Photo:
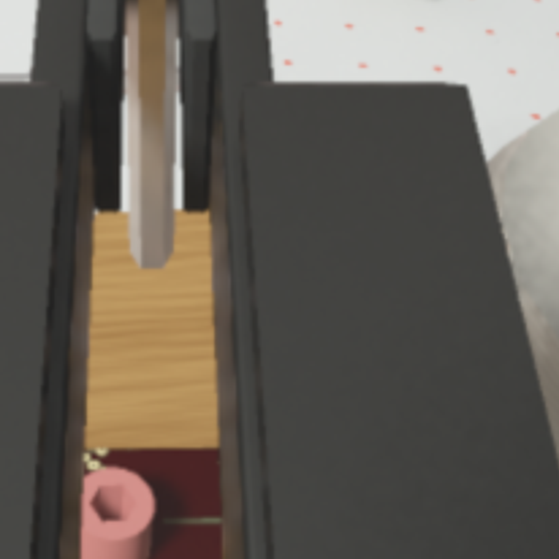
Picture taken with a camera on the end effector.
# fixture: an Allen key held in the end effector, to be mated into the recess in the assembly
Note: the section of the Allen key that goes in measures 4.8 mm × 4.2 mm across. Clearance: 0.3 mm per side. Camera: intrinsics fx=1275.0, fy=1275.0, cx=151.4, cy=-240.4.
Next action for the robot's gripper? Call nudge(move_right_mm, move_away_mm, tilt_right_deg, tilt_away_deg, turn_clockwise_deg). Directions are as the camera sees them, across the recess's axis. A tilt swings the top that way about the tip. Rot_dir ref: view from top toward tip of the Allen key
nudge(-2.1, -3.1, 3, 19, -4)
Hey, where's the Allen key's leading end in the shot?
(151, 252)
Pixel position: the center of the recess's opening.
(113, 503)
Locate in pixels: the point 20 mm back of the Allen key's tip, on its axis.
(151, 140)
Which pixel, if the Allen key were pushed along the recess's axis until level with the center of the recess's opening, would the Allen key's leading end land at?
(132, 481)
